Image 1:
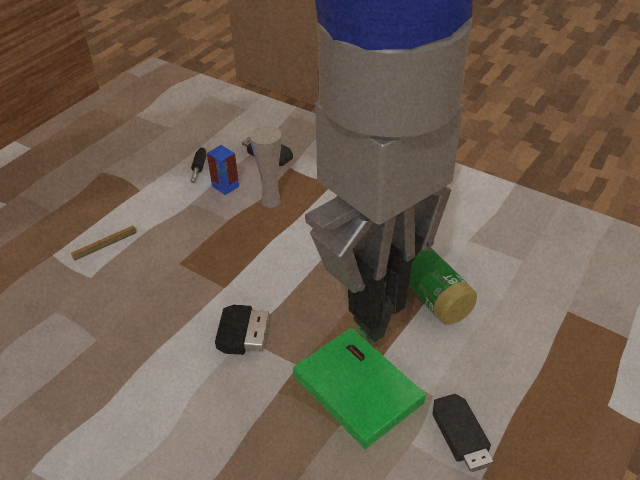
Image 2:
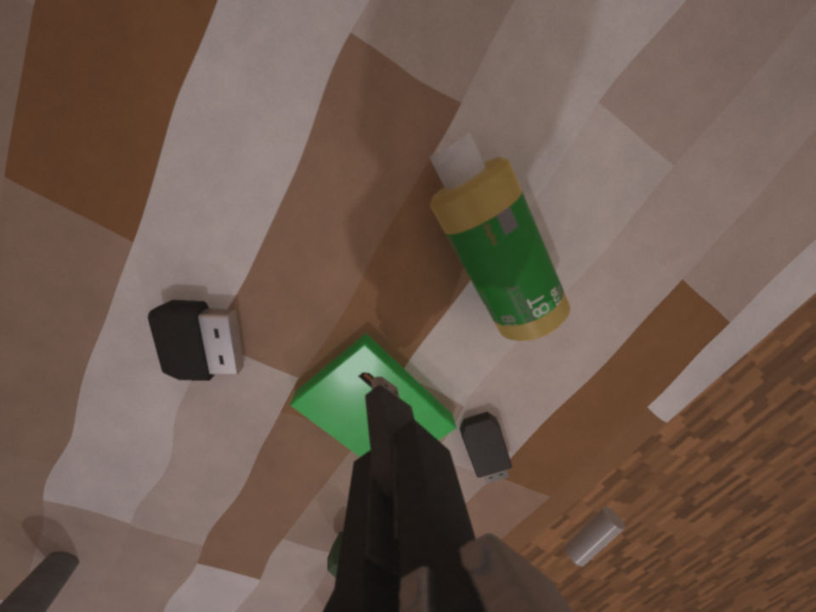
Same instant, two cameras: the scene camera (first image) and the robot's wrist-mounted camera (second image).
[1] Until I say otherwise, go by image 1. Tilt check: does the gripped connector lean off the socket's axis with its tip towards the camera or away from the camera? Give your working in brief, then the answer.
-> If it were straight, the gripped connector would be seen about 39° from end-on
It's seen about 32° from end-on
Its back end leans 39 - 32 = 7° towards the camera, so its tip points away from the camera
So: Away
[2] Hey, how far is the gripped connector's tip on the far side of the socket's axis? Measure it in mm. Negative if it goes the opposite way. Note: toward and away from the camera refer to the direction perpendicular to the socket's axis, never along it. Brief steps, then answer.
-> Image 1: tip at (366, 335), socket at (356, 352)
Image 2: tip at (385, 384), socket at (372, 382)
Let g be the gap along the axis, d the offset away from image 1's camera, and s the offset to the right in image 1
s ≈ 5.9 mm
In image 1 it looks 10.7 mm out along the axis: 0.61 g + 0.79 d - 0.01 s = 10.7
In image 2 it looks 0.7 mm out along the axis: 0.6 g - 0.8 d - 0.04 s = 0.7
Solving: g = 9.7 mm, d = 6.1 mm
So: 6.1
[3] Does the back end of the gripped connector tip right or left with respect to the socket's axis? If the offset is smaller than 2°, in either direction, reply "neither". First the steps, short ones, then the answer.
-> Tip at (366, 335)
10 mm back along its center line: (368, 327)
If it were straight, that would be at (366, 324)
The difference has a component of 2.2 px right
At about 1.63 px/mm, that's 2.2 / 1.63 = 1.3 mm
Its back end leans asin(1.3 / 10) = 7° that way, so its tip points left
So: Right
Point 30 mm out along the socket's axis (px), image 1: (357, 321)
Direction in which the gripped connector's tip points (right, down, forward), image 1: [-0.10, 0.61, 0.78]
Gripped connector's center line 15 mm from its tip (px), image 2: (391, 412)
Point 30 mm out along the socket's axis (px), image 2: (369, 431)
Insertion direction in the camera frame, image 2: [-0.06, -0.39, 0.92]
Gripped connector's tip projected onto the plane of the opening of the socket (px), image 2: (385, 371)
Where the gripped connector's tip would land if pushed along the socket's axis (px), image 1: (365, 344)
